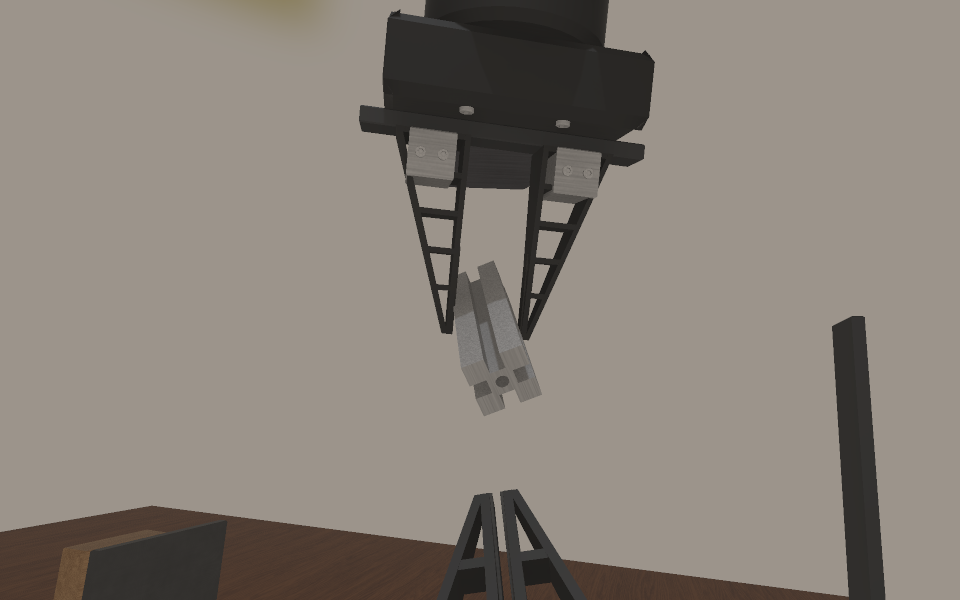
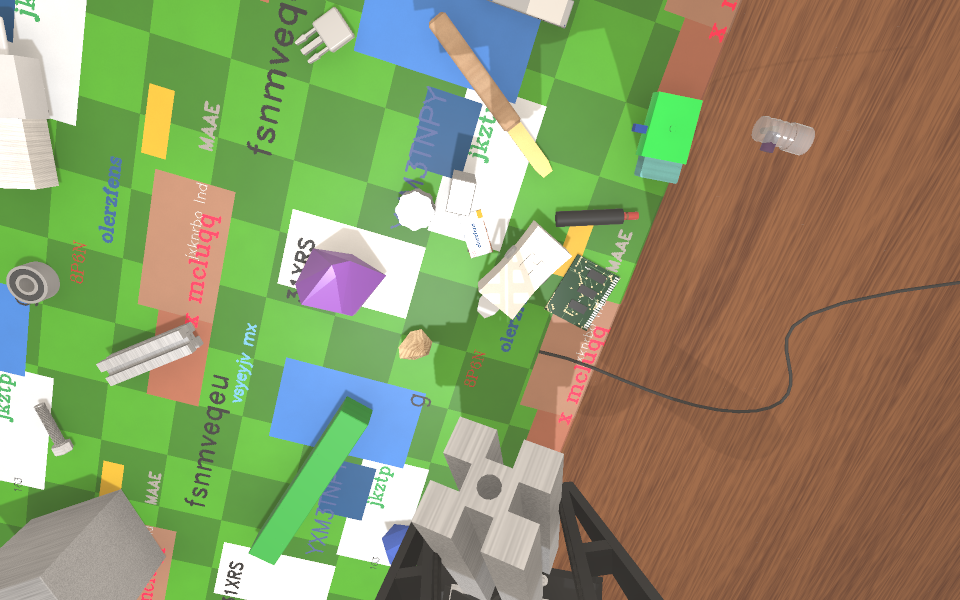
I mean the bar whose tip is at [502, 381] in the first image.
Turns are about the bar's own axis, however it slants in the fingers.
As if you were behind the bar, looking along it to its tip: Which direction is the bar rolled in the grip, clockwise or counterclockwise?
Clockwise
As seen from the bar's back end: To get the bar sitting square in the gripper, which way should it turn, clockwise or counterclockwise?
Counterclockwise
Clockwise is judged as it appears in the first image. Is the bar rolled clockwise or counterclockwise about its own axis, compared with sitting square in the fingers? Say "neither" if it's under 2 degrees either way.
Counterclockwise
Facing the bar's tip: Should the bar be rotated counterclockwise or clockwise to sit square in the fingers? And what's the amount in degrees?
Clockwise, 29 degrees
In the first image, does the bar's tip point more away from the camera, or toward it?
Toward
